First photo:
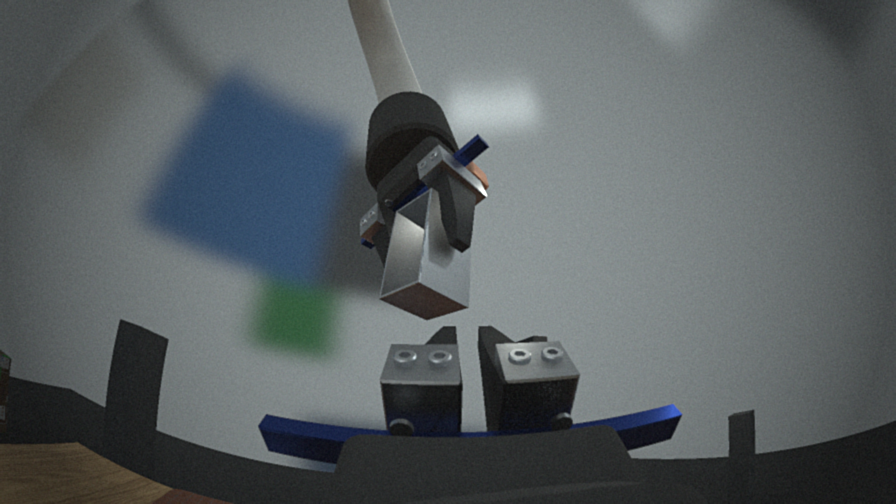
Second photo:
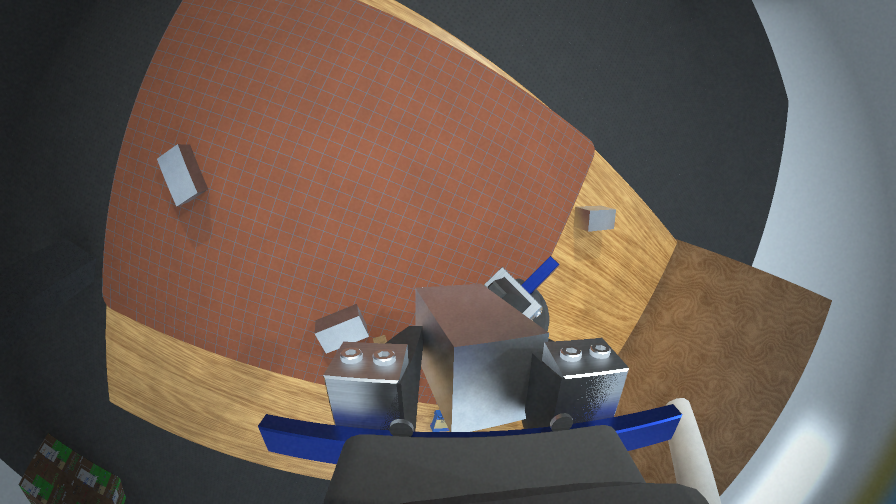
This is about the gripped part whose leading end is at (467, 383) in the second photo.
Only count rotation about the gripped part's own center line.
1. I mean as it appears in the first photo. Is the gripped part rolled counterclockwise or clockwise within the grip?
Clockwise

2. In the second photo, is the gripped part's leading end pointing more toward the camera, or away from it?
Away
